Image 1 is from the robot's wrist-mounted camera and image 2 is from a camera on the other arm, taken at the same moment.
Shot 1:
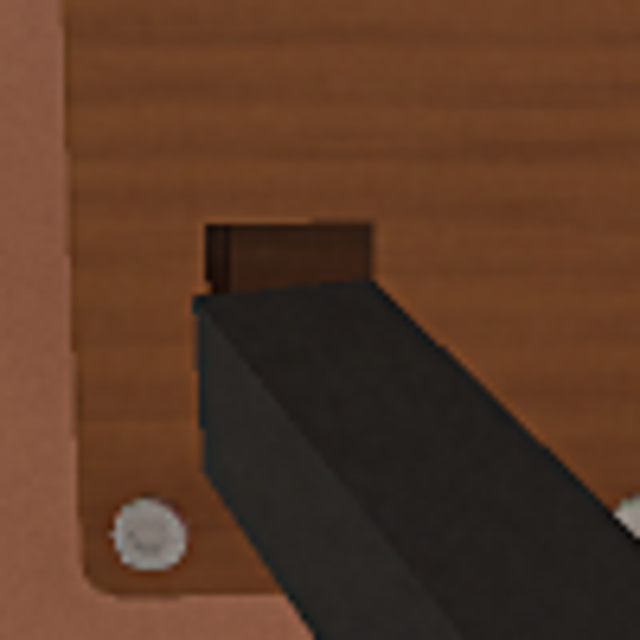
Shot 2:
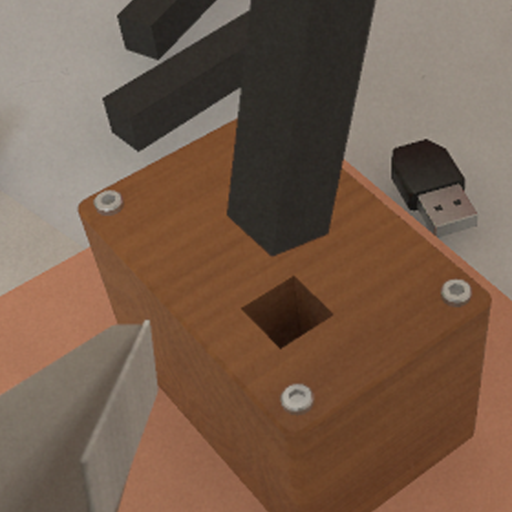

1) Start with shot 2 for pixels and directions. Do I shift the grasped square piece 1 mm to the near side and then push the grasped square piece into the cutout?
Not yet. Swing the grasped square piece's rear end 13° left and 7° to the near side, pivoting on its tip. Then make that move, and guide it straight in.
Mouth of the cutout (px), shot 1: [291, 304]
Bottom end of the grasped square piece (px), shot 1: [286, 374]
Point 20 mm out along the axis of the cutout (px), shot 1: [278, 375]
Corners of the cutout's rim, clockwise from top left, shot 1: [205, 223], [375, 221], [376, 385], [208, 386]
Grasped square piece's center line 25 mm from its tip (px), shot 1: [378, 485]
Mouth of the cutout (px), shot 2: [287, 311]
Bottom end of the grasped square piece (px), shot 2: [277, 224]
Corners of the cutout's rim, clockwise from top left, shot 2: [240, 308], [293, 275], [334, 314], [280, 349]
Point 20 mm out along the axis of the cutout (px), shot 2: [277, 234]
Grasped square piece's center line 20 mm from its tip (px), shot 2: [294, 119]
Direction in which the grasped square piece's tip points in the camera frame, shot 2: [-0.20, 0.68, 0.71]
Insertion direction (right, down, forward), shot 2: [0.01, 0.57, 0.82]
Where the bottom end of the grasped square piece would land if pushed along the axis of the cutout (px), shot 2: [288, 308]
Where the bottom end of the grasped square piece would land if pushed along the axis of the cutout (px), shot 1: [299, 298]
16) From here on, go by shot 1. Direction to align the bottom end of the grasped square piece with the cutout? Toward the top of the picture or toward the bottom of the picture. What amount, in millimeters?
0 mm
